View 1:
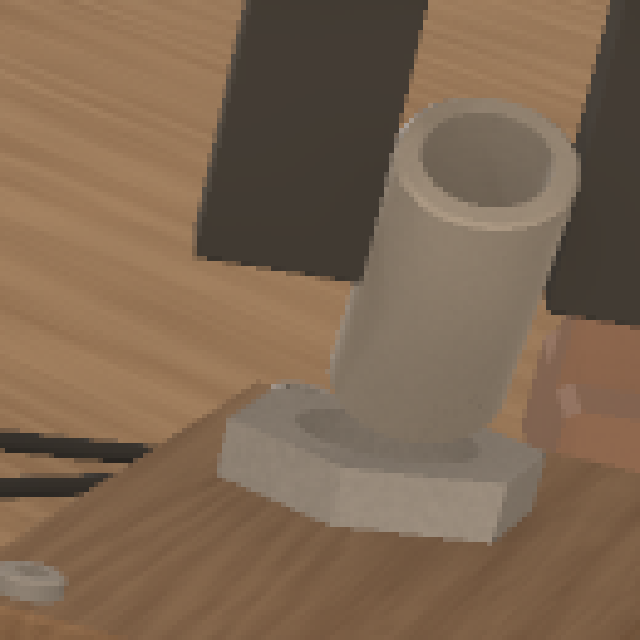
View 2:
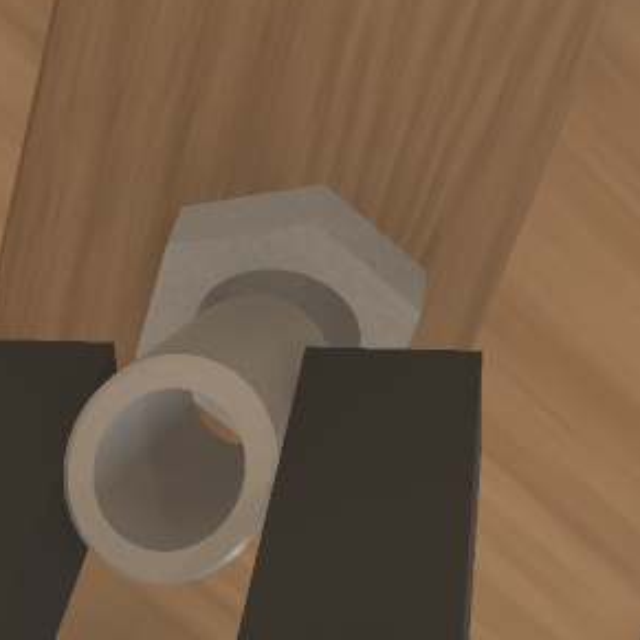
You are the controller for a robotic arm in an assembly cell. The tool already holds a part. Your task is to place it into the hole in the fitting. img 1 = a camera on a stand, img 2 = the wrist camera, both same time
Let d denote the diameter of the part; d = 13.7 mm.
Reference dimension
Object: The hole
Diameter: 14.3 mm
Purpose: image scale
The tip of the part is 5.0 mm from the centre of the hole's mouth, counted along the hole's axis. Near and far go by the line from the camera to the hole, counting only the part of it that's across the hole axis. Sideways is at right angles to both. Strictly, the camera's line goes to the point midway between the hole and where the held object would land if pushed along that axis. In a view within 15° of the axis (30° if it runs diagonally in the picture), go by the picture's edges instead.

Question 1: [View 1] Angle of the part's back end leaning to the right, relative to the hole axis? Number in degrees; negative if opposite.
3
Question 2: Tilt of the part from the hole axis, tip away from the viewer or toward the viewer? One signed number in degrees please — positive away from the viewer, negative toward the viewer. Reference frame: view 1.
35
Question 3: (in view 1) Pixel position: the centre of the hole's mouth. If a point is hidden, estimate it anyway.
(387, 435)
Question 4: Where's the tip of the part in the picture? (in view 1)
(417, 378)
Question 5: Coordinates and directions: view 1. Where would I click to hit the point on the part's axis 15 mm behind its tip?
(457, 252)
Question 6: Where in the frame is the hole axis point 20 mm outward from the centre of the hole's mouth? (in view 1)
(445, 193)
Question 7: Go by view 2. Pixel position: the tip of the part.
(250, 381)
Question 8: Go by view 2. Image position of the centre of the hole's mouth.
(277, 334)
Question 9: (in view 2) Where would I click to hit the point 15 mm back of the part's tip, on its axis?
(208, 427)
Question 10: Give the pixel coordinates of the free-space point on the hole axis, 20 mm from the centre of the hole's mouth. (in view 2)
(223, 543)
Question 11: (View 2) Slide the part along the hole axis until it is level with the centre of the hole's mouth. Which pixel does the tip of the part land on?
(263, 336)
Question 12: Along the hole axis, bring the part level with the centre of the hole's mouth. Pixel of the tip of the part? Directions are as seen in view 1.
(403, 437)
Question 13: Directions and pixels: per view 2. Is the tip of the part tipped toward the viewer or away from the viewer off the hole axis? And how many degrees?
34° away
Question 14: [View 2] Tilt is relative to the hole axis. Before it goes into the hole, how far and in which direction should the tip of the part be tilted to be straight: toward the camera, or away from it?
34° toward the camera
